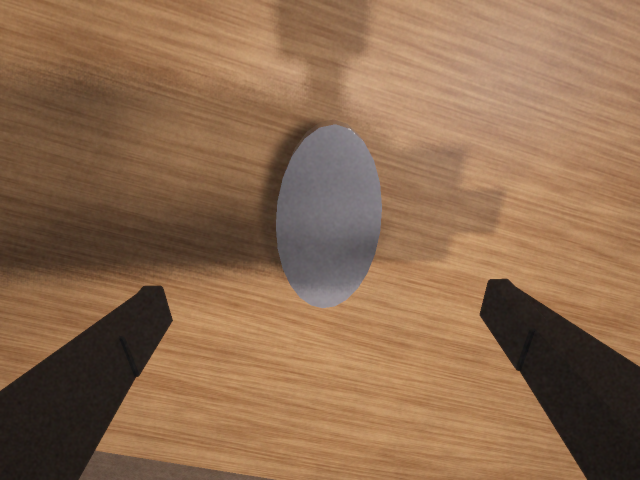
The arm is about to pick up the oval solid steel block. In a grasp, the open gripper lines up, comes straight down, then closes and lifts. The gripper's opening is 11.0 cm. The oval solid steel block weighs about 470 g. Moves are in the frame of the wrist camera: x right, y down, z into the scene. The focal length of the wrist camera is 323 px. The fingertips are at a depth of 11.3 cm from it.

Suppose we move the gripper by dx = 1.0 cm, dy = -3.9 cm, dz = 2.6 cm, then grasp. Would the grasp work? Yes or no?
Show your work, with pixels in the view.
Open fingertips: [221, 202] and [476, 196]
Their height above the table: 2.1 cm
Way in: clear.
Between the pads: nothing. They close 0.4 cm short of it.
Answer: No
